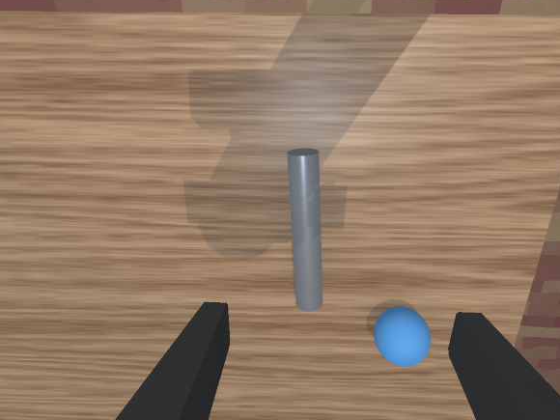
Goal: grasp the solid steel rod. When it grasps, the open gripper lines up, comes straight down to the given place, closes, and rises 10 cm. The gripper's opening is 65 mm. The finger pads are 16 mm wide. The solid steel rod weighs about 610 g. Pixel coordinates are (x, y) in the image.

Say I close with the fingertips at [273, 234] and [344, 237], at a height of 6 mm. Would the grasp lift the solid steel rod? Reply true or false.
true
